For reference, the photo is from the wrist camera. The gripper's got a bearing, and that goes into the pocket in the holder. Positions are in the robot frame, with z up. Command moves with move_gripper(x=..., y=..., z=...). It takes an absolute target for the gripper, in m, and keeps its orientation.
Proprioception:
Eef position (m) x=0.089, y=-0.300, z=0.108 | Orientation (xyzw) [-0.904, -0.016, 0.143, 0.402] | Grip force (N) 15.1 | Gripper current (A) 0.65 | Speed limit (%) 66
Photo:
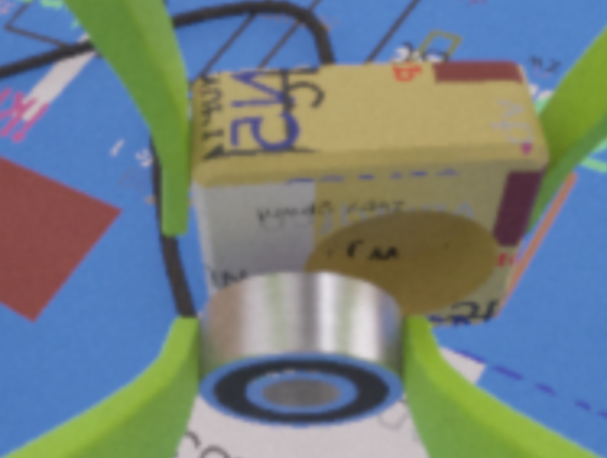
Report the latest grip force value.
15.1 N

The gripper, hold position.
move_gripper(x=0.089, y=-0.300, z=0.108)
